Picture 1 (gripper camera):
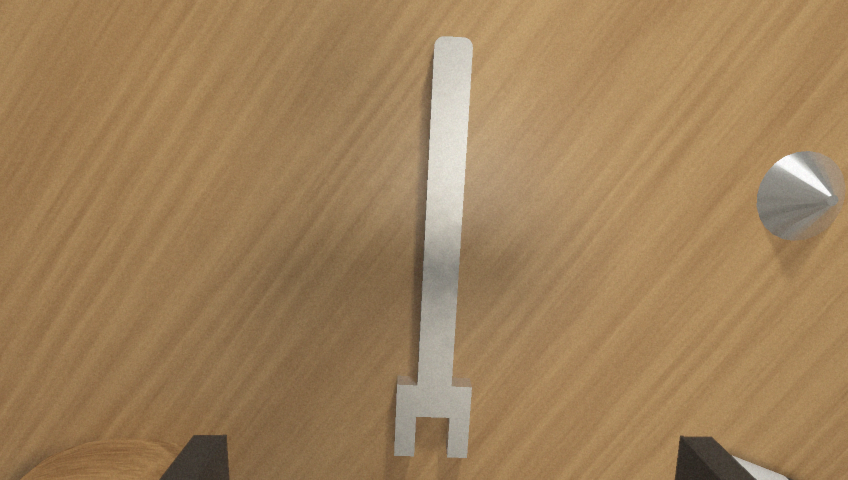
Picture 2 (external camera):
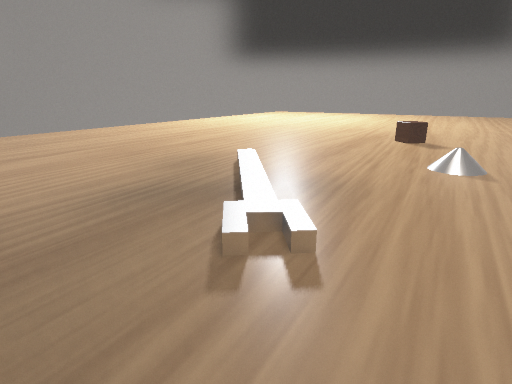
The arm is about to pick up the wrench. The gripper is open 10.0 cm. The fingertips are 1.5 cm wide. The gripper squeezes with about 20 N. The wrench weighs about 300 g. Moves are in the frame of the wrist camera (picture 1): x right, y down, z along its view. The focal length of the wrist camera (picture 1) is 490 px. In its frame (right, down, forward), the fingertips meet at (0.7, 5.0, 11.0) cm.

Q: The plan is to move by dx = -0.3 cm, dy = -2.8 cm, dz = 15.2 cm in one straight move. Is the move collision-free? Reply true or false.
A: false
